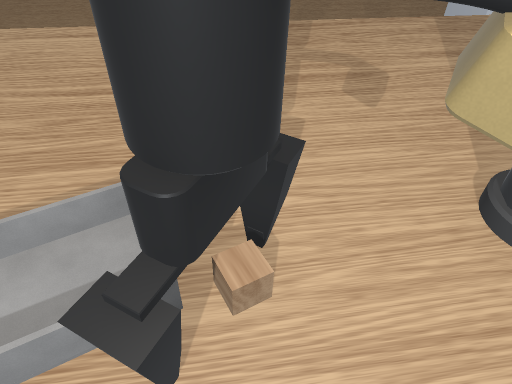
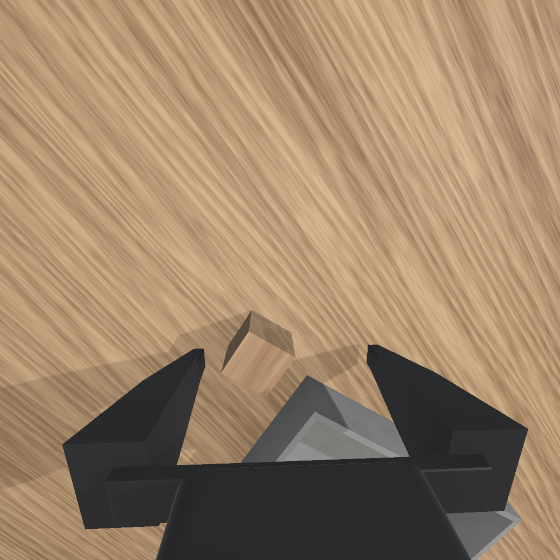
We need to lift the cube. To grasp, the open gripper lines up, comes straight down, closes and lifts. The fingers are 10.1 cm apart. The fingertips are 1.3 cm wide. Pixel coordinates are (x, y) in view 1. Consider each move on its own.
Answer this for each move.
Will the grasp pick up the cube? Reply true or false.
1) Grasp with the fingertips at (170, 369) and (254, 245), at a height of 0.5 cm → true
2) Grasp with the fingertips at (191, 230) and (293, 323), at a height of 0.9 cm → true
